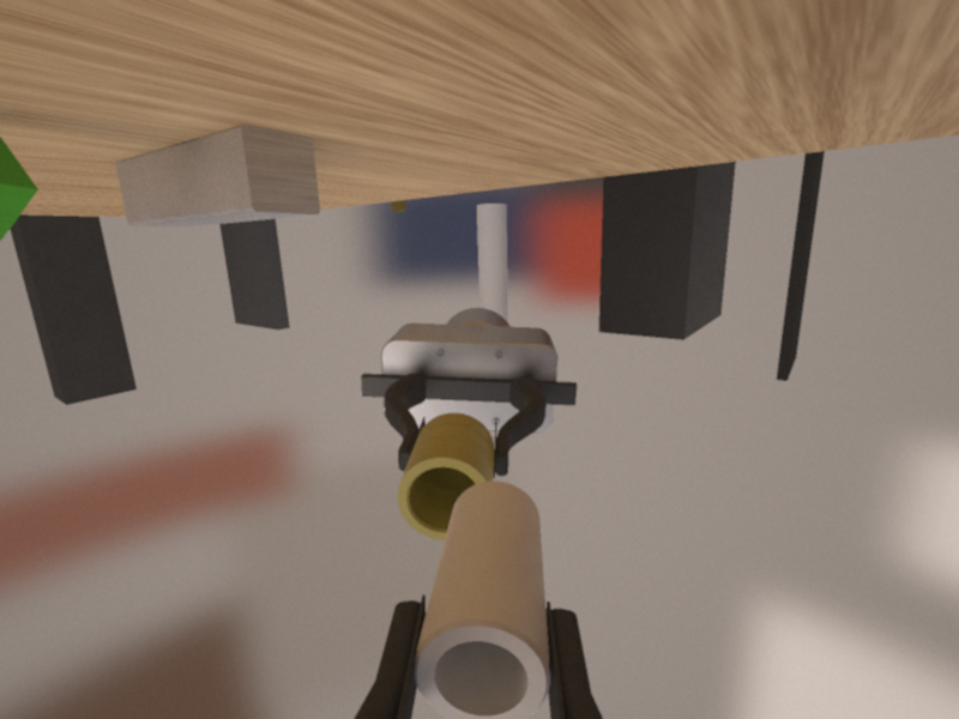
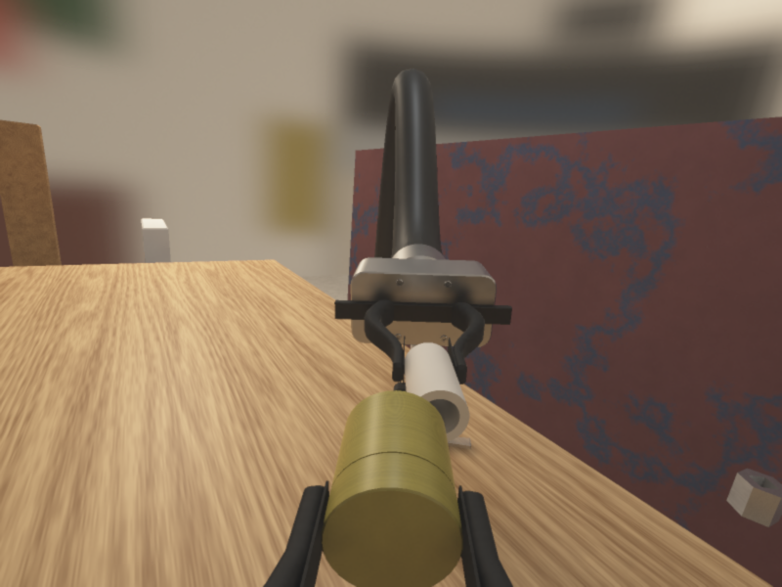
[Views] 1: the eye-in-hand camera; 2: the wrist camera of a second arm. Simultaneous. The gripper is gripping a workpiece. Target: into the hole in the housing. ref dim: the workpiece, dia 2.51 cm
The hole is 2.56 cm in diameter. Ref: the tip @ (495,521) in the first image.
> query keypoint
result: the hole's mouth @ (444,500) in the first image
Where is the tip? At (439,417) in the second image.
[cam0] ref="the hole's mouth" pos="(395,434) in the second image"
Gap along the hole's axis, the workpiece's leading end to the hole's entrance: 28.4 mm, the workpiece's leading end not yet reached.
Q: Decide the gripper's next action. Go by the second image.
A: Swing the workpiece's rear end 2 degrees right and 2 degrees to the near side, pivoting on its tip. Move the workpiece 17 mm left and 15 mm to the near side. Then push it straight in.

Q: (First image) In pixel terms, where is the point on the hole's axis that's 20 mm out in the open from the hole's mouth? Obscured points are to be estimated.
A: (436,537)

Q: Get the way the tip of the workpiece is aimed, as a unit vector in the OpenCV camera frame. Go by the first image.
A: [0.08, -0.25, 0.96]

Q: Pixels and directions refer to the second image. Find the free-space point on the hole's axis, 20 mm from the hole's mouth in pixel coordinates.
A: (396,399)

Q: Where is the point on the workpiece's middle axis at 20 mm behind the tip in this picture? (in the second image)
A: (433,392)

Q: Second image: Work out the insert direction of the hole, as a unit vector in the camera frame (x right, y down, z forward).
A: [-0.02, 0.31, -0.95]

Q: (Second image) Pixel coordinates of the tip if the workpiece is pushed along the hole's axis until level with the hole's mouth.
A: (446,468)

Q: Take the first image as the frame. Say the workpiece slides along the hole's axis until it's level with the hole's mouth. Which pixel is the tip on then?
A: (497,469)

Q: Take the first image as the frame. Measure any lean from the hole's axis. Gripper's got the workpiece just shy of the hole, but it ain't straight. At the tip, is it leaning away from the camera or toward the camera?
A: Away

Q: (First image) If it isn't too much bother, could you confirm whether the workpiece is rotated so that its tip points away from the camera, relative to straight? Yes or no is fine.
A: Yes
